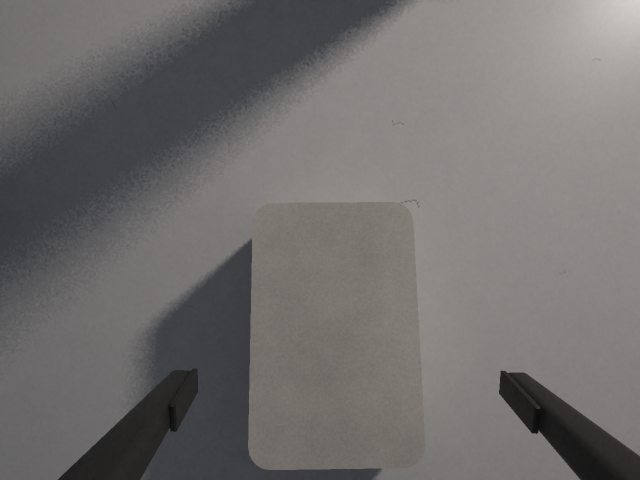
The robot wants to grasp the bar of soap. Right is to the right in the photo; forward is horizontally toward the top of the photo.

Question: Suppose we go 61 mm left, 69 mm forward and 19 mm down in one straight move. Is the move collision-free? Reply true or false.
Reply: true
